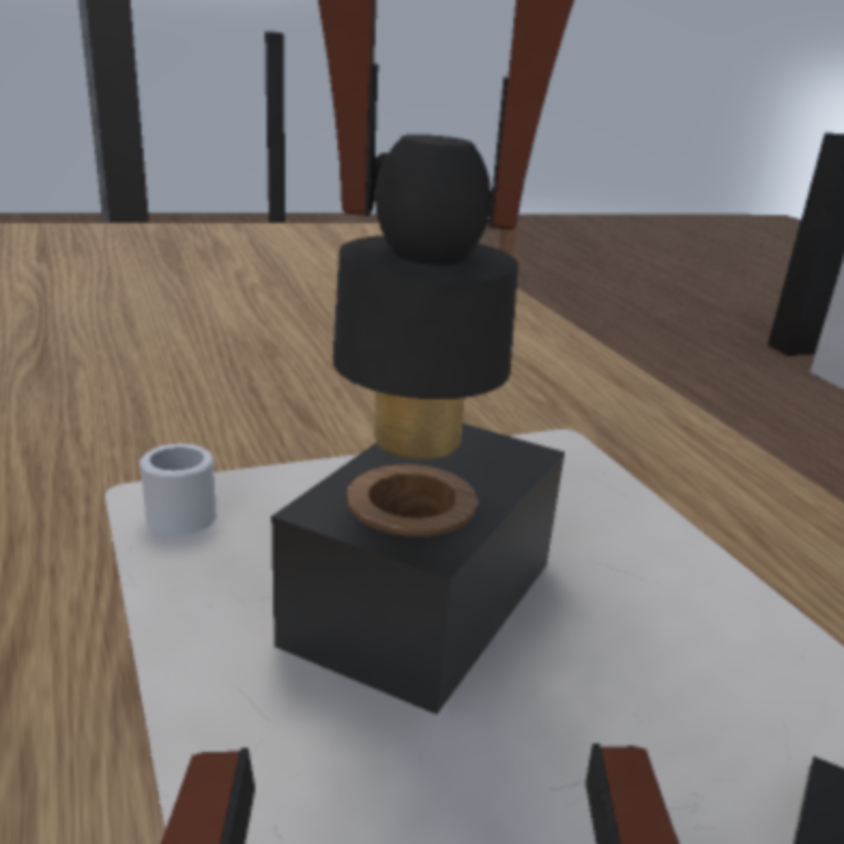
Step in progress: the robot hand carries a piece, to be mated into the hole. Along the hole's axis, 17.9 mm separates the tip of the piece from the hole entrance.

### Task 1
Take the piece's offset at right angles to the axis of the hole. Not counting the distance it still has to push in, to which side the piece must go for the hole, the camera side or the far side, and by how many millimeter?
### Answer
To the camera side, 3.1 mm.
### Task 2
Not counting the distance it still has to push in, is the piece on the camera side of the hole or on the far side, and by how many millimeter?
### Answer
On the far side, 3.1 mm.
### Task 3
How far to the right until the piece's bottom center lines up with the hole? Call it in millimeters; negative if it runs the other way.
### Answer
-0.1
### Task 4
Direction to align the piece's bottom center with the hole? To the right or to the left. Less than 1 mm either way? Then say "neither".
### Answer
neither
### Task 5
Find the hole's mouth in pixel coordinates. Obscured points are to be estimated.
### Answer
x=412, y=494
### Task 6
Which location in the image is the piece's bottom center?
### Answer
x=416, y=440
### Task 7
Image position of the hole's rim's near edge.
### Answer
x=411, y=517
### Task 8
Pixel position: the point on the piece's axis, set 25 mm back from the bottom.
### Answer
x=422, y=365
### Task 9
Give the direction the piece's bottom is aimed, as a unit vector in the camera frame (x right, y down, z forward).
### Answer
[-0.09, 0.88, 0.47]
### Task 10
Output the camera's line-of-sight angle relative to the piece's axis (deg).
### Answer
64
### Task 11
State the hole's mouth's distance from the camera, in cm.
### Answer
27.2 cm
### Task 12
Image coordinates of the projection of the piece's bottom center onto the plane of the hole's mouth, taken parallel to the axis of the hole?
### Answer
x=413, y=490
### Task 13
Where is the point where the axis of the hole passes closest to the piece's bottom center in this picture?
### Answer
x=416, y=444
